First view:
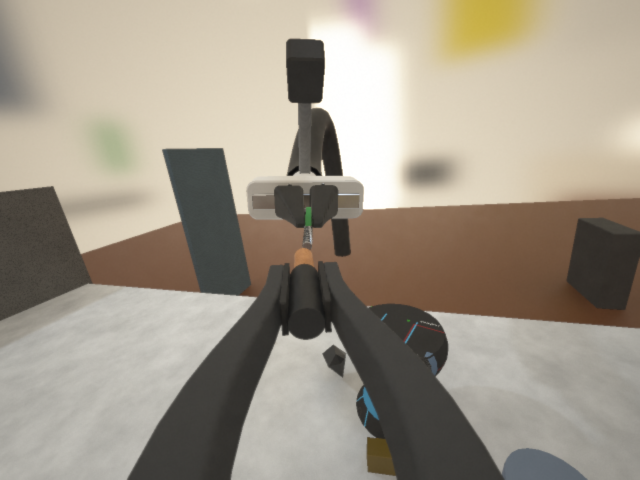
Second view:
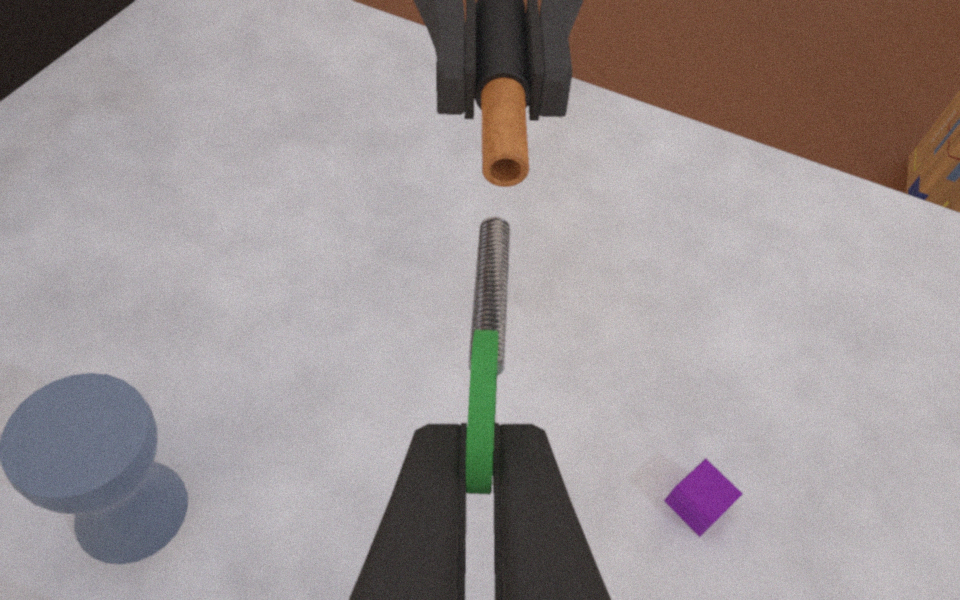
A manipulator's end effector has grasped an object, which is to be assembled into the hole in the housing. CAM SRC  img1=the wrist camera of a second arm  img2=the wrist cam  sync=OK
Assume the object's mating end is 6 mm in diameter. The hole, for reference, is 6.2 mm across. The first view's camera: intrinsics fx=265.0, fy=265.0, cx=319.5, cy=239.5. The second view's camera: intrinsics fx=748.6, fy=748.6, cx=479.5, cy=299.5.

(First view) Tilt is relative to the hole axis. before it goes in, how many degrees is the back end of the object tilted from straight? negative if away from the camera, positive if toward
+4°
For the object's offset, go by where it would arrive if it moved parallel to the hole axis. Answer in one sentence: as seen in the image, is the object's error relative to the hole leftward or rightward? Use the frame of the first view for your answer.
Its error is rightward.
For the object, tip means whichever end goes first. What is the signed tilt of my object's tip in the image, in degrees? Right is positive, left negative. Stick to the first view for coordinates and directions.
-4°
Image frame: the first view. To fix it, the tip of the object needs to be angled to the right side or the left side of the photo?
It needs to be angled to the right side.
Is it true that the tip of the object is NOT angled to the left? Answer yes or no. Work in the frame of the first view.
no
